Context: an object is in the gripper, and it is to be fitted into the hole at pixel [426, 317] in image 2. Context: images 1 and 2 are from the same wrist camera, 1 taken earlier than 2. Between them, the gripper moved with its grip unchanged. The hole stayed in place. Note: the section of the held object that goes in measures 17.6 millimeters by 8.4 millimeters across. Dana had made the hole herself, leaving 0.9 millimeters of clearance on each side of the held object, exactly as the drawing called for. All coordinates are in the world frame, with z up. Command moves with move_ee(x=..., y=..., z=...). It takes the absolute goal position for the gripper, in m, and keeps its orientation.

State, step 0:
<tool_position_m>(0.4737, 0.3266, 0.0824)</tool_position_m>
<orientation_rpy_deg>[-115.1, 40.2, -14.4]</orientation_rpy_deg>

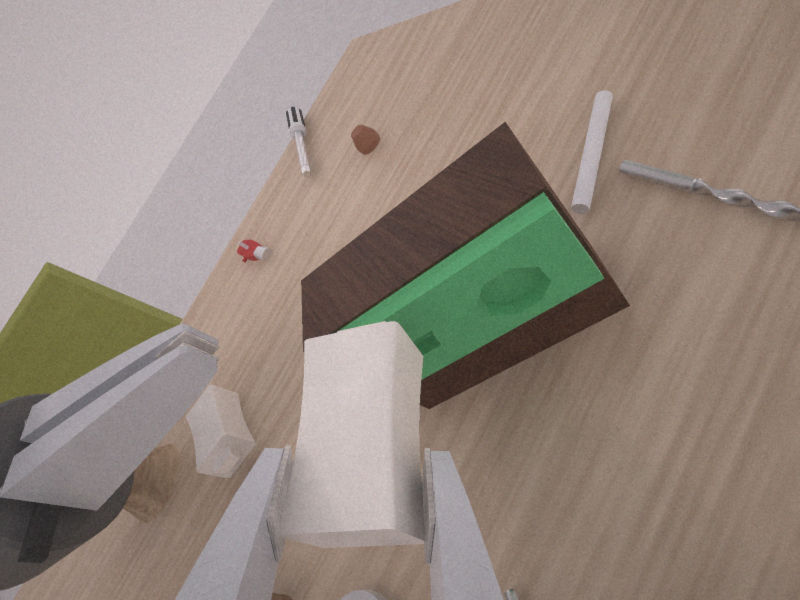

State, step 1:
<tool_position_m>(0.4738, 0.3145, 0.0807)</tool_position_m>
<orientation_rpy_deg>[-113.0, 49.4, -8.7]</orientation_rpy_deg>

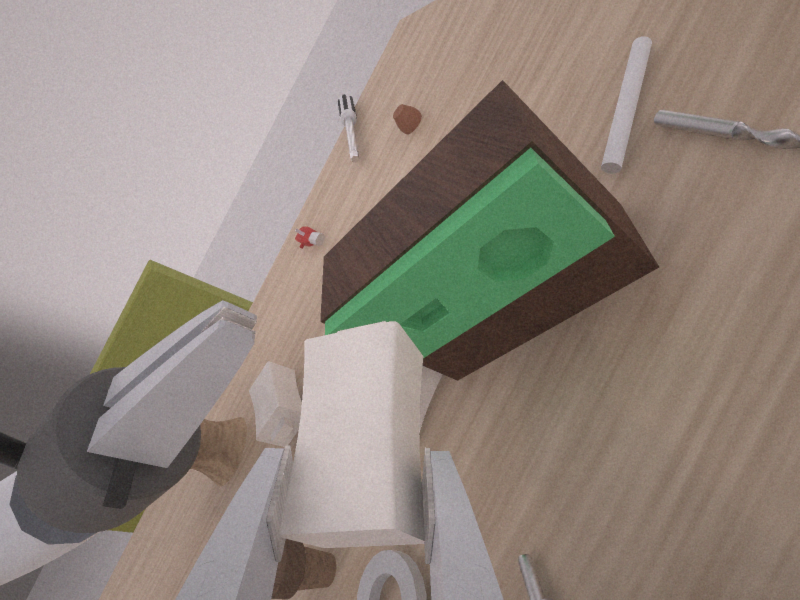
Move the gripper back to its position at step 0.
move_ee(x=0.4737, y=0.3266, z=0.0824)
